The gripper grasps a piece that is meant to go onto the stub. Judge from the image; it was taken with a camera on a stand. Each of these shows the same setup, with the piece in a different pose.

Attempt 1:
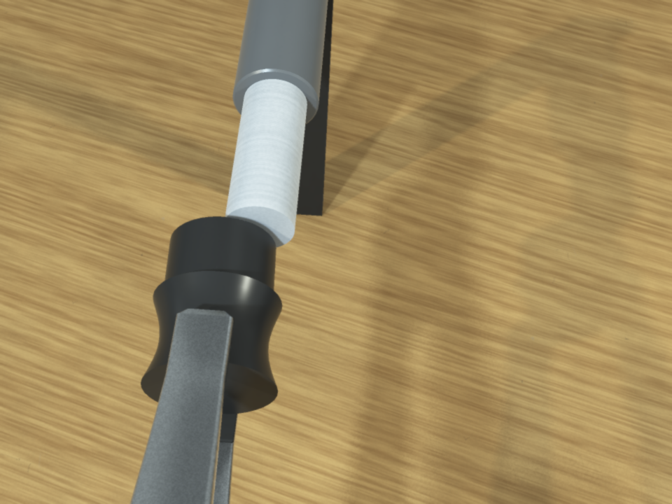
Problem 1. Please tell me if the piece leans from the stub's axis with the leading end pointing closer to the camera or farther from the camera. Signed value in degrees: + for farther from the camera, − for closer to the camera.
-3
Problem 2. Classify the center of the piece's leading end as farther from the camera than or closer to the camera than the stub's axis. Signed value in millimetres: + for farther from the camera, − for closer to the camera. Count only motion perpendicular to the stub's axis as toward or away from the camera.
+8.4
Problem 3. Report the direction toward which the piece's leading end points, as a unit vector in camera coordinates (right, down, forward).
[0.01, -0.85, 0.53]
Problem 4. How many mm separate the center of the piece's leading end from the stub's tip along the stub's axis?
1.6 mm

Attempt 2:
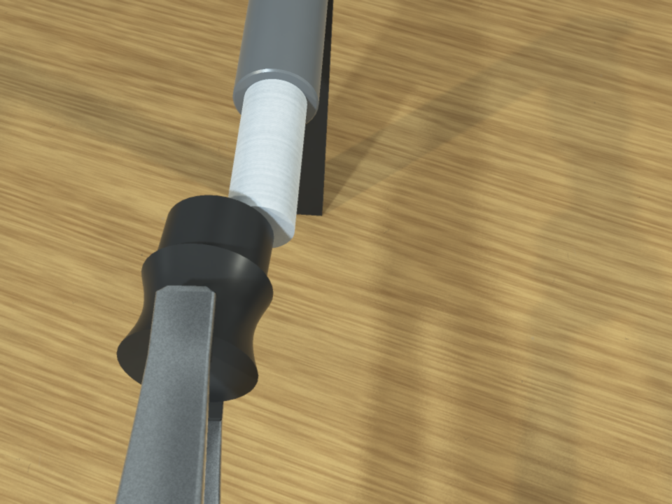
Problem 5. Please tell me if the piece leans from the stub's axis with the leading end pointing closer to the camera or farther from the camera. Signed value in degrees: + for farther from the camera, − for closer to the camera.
+2
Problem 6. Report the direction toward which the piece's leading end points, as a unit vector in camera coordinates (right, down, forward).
[0.10, -0.78, 0.62]
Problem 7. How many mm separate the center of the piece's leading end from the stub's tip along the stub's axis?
1.9 mm

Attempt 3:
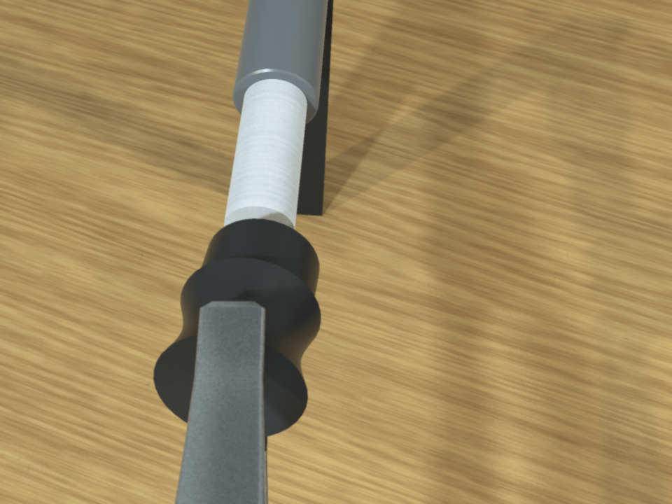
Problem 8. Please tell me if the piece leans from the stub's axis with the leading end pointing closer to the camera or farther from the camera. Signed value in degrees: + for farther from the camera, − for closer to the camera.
+14
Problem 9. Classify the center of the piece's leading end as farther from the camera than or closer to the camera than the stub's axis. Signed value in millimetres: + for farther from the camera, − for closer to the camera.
-5.8
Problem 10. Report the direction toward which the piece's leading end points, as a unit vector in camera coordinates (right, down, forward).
[0.10, -0.63, 0.77]
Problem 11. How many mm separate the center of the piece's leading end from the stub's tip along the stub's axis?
15.3 mm

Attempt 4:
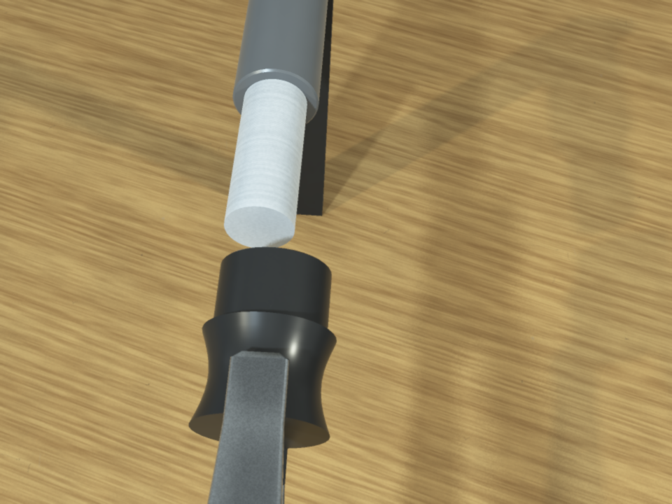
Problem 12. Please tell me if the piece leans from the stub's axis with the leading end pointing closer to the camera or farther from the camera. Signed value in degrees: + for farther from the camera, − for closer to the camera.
-10
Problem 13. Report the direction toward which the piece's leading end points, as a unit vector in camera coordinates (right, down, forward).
[0.06, -0.90, 0.43]
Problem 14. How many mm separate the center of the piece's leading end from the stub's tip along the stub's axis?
13.7 mm

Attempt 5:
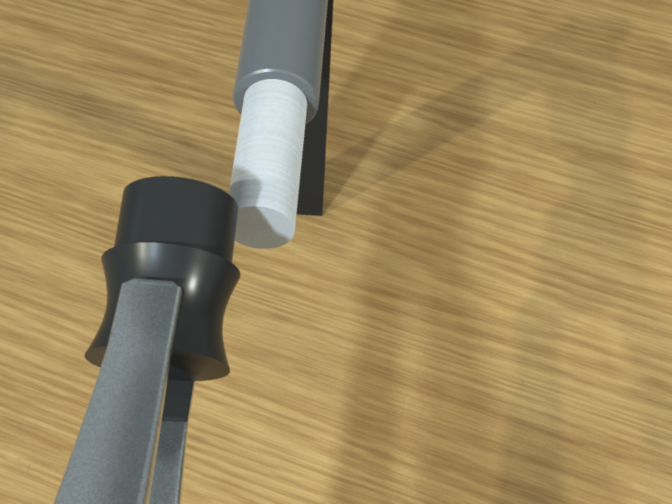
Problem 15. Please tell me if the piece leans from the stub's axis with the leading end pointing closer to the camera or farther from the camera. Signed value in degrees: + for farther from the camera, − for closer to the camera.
-14
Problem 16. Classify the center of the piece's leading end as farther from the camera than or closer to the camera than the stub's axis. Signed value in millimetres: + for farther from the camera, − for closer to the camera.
-11.1
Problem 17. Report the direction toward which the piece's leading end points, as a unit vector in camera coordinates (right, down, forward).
[0.06, -0.93, 0.36]
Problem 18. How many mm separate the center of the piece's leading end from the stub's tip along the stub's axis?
3.7 mm

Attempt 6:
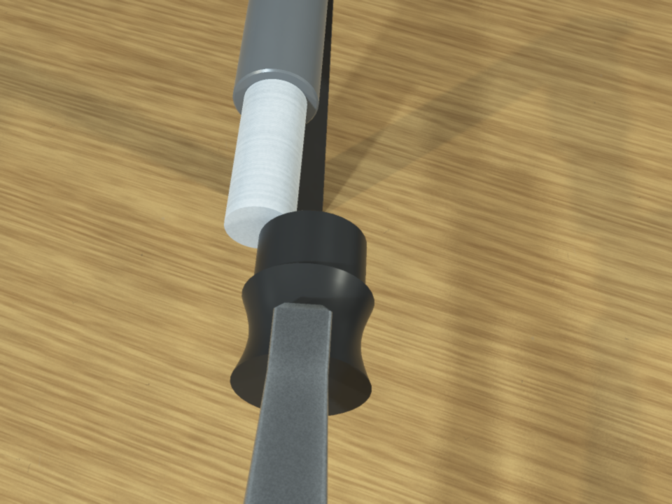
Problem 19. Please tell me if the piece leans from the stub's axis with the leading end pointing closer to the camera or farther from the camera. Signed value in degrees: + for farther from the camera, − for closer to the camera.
0
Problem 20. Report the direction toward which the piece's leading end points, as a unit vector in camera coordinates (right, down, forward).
[0.05, -0.81, 0.58]
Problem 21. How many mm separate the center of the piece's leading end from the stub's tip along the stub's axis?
3.9 mm

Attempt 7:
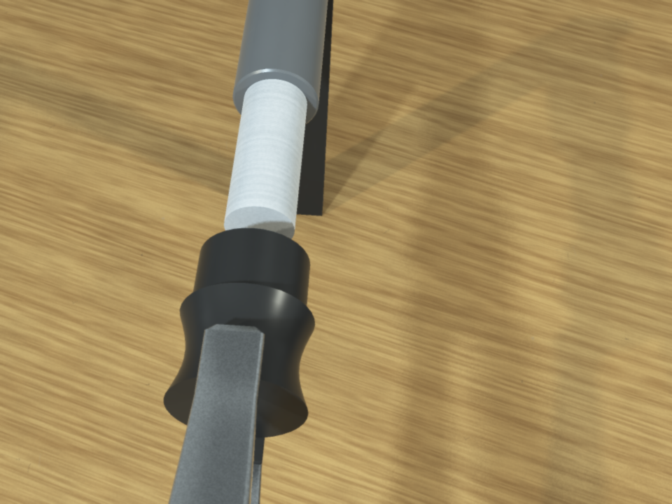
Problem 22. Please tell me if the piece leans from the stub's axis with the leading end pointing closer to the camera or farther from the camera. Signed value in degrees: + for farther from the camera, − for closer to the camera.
0
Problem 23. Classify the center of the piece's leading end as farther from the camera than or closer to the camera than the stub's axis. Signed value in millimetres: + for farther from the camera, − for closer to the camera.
0.0
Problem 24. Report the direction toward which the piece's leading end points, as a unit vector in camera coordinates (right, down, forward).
[0.05, -0.81, 0.58]
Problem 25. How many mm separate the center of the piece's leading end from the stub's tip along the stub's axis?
10.8 mm

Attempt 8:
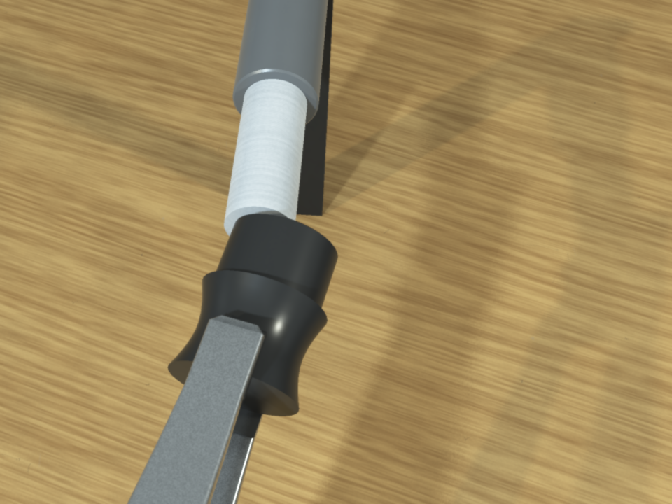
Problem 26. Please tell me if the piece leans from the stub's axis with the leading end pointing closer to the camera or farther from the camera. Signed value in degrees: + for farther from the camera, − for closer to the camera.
-11
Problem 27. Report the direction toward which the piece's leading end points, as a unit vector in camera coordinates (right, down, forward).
[0.28, -0.86, 0.42]
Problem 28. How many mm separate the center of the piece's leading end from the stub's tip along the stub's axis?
4.2 mm
